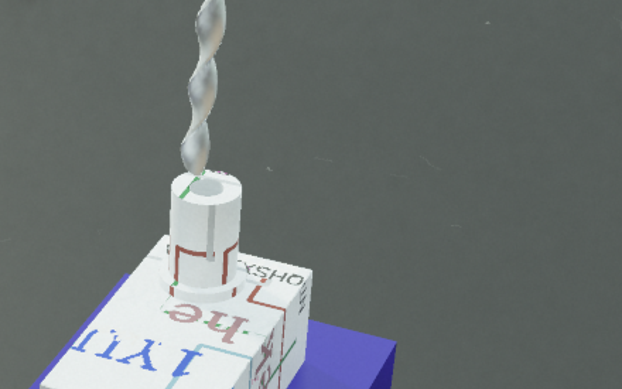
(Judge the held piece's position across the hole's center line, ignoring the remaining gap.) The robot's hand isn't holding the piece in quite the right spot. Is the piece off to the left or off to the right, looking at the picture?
It's off to the left.

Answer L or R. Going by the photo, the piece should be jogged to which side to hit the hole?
R

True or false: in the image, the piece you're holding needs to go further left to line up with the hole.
False

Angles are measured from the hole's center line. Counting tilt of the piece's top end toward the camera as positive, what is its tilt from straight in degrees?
6.6°

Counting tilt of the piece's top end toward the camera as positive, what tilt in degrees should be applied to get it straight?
-6.6°

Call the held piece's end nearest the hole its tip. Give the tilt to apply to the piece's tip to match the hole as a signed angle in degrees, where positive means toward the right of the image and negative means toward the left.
+3.7°

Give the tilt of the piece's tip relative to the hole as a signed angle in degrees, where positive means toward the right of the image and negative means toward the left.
-3.7°

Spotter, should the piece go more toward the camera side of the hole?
No
